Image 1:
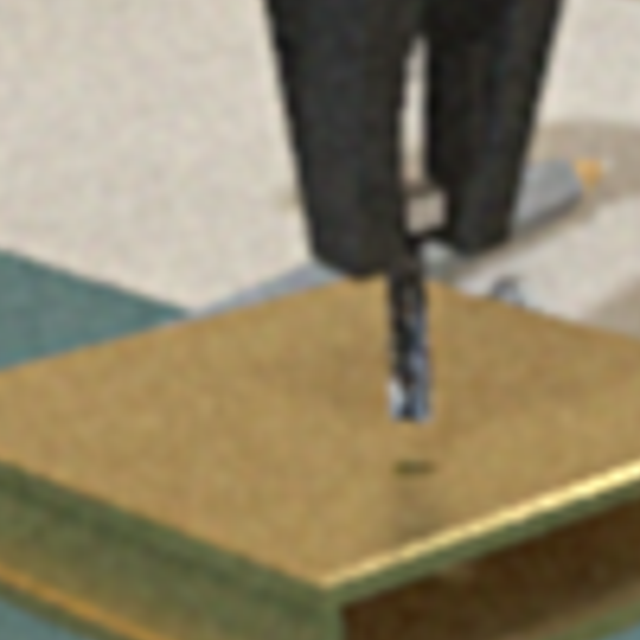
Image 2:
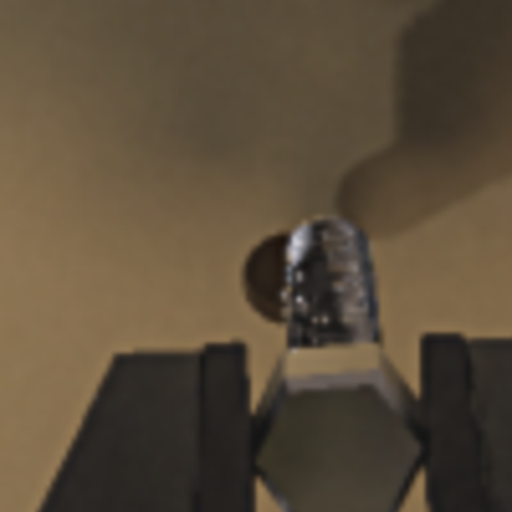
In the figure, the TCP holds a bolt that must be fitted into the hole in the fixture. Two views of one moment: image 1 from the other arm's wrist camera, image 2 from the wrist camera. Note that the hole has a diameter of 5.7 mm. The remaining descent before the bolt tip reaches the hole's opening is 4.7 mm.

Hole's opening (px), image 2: (290, 279)
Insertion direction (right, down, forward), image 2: [0.03, -0.18, 0.98]
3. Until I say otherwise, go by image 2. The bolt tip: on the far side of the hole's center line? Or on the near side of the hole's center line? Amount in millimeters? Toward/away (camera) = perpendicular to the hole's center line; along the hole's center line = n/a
Near side, 3.0 mm
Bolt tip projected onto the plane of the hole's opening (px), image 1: (413, 457)
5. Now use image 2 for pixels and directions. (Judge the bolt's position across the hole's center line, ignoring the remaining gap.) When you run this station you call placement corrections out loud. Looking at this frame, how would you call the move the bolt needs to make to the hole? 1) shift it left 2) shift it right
1
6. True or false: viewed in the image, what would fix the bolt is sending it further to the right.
False
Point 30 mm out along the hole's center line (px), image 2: (293, 506)
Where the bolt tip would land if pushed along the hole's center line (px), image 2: (328, 228)
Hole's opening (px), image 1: (414, 468)
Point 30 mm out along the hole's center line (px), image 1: (402, 204)
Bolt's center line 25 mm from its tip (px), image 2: (338, 443)
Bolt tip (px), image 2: (329, 257)
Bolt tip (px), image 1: (411, 418)
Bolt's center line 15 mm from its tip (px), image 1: (406, 288)
